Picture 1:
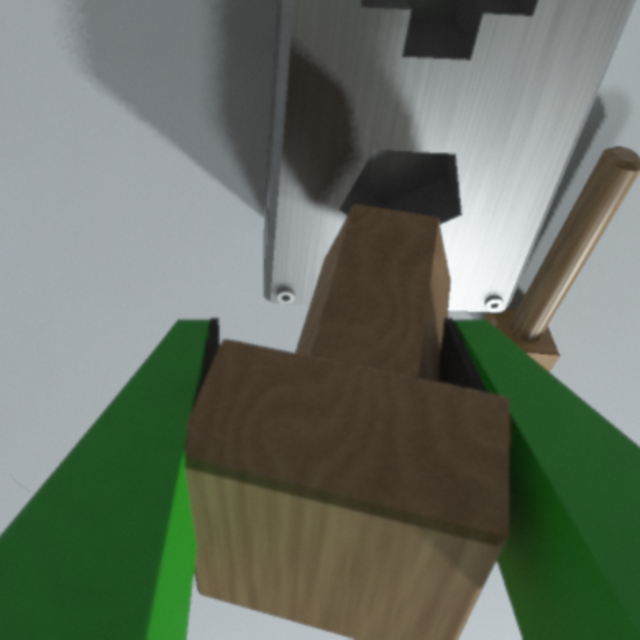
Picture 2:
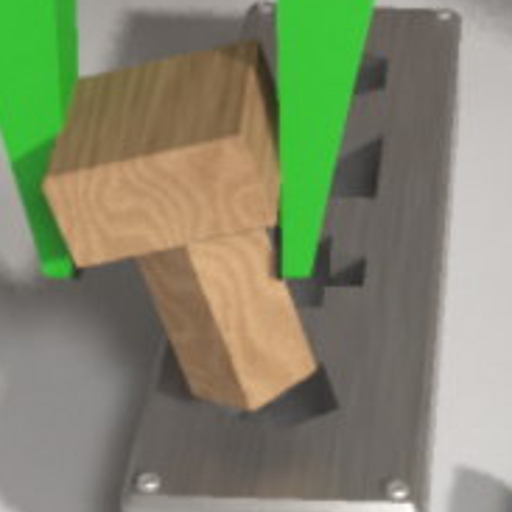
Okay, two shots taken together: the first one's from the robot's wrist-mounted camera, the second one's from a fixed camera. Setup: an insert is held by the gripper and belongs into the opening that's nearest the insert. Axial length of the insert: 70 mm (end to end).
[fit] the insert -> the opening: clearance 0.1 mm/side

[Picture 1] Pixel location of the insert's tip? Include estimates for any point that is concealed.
(390,250)
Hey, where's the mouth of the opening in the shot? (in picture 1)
(404,196)
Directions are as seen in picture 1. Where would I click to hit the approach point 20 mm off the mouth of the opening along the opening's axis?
(419,259)
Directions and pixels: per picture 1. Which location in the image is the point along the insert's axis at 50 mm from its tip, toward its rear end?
(348,452)
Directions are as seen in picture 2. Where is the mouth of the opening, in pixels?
(278,393)
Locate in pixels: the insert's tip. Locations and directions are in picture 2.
(257,373)
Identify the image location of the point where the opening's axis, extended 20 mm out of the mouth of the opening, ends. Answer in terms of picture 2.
(275,321)
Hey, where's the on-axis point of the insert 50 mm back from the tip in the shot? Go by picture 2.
(184,186)
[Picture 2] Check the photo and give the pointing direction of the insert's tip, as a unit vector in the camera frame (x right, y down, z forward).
[0.22, 0.80, 0.55]
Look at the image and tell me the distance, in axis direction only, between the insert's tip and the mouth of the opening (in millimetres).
10.5 mm
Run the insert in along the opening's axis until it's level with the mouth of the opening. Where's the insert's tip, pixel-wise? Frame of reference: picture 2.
(259,411)
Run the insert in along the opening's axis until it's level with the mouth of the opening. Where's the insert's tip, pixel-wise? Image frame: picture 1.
(383,218)
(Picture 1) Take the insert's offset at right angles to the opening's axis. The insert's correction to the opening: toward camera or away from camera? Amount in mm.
Toward camera, 4.9 mm.
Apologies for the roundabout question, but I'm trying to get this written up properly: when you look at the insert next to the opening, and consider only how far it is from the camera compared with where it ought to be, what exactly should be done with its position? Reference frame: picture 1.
Move it closer to the camera
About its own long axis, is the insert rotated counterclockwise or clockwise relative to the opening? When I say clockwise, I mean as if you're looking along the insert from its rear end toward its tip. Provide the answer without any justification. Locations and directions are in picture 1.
counterclockwise
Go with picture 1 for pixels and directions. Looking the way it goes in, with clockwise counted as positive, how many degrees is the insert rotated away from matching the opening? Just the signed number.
-3.1
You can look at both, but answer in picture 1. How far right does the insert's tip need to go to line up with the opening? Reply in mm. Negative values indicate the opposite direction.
5.4
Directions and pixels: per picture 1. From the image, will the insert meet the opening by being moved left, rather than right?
No
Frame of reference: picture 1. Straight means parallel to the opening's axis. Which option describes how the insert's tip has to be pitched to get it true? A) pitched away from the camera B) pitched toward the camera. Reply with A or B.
B
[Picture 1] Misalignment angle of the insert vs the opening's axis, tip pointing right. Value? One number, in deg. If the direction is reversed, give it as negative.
14.4
